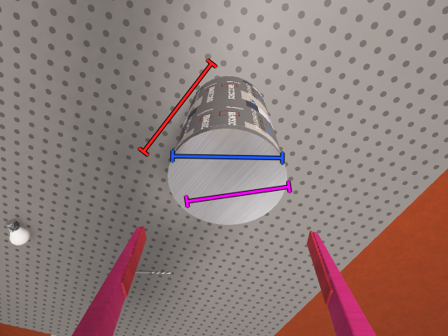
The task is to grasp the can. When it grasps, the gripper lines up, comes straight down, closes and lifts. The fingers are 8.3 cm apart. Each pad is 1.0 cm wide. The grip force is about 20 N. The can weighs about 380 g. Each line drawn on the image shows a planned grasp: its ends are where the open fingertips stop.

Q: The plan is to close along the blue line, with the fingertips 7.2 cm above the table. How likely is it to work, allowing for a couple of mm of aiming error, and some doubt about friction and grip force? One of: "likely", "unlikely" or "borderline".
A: likely
